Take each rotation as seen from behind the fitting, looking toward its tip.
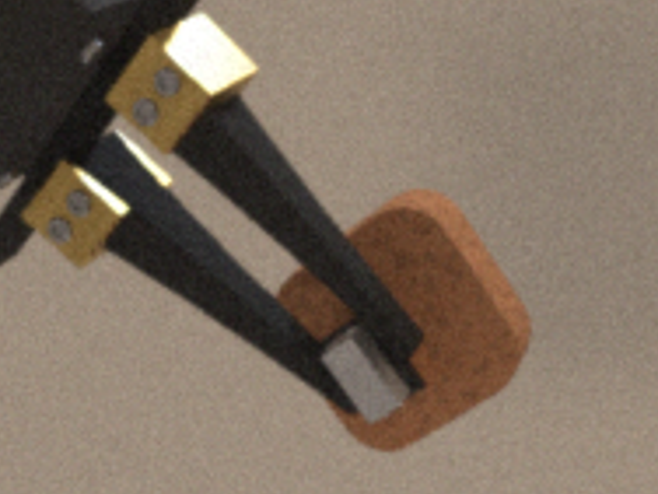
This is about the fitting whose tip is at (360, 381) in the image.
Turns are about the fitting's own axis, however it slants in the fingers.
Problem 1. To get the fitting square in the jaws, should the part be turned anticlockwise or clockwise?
clockwise
